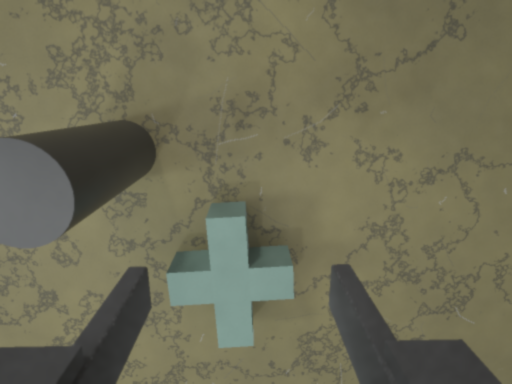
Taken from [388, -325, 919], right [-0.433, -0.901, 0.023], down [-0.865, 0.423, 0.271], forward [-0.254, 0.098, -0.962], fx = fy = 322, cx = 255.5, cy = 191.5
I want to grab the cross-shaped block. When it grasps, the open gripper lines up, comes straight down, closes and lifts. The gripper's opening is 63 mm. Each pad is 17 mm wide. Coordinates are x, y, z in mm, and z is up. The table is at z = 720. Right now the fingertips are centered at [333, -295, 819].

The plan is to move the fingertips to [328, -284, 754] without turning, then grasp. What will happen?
The fingers miss it, and close on air.

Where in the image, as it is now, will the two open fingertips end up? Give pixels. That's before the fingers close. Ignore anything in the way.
[170, 237] and [284, 236]
